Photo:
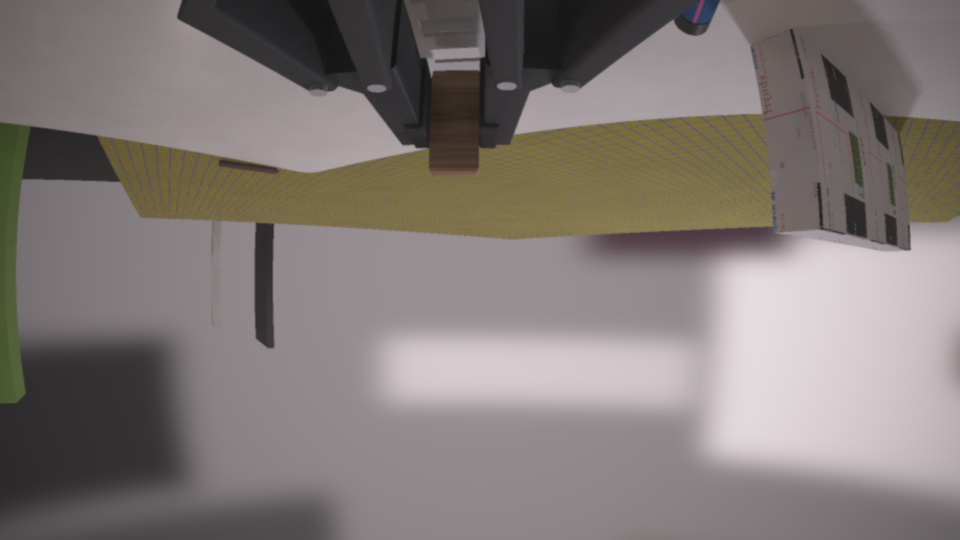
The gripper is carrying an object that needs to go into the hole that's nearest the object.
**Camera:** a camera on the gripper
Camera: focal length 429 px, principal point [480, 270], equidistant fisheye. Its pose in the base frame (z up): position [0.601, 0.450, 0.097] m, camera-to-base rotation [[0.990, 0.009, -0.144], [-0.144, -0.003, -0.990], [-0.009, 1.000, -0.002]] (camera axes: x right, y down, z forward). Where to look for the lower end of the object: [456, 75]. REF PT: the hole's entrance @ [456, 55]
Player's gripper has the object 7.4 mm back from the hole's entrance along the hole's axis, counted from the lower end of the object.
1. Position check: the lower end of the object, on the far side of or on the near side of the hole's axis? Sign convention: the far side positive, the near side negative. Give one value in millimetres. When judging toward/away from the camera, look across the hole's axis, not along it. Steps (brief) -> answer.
Tip at [456, 75], hole at [456, 55]
Gap along the axis ≈ 7.4 mm
Pushed straight in, it lands at [457, 58]
Its miss has a component of 3.2 px to the far side
Scale that way ≈ 1.2 px/mm
Offset = 3.2 / 1.2 = 2.7 mm
Final answer: 2.7
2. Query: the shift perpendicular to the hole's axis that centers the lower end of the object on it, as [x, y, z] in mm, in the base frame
[0.0, 2.7, 0.0]
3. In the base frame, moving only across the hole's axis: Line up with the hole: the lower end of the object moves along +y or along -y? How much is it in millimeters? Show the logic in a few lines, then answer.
Move right ≈ -0.5 mm, along [0.98, -0.21, 0.00]
Move to the far side ≈ -2.6 mm, along [-0.21, -0.98, 0.00]
y: -0.5 × -0.21 + -2.6 × -0.98 = 2.7 mm
Final answer: +y, 2.7 mm
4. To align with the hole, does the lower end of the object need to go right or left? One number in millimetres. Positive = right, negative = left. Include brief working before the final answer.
Tip at [456, 75], hole at [456, 55]
Gap along the axis ≈ 7.4 mm
Pushed straight in, it lands at [457, 58]
Its miss has a component of 1.4 px right
Scale that way ≈ 2.62 px/mm
Offset = 1.4 / 2.62 = 0.5 mm
Final answer: -0.5
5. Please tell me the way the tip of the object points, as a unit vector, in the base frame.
[0.00, 0.00, -1.00]
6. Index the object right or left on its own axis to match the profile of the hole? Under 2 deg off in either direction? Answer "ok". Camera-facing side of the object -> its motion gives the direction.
left
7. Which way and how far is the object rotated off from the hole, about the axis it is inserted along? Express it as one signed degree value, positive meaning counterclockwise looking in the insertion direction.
-5°
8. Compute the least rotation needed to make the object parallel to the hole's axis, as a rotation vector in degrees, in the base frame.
[0, 0, 0]
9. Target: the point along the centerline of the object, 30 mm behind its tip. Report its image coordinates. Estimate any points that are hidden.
[455, 148]
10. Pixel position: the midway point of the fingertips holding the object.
[456, 115]
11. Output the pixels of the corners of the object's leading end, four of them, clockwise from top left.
[435, 70], [477, 70], [477, 79], [437, 80]
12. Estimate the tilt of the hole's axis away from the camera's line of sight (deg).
61 deg
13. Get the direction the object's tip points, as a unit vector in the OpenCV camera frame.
[0.01, -1.00, 0.00]
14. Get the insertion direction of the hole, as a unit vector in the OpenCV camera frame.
[0.01, -1.00, 0.00]
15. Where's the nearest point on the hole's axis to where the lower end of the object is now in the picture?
[455, 72]
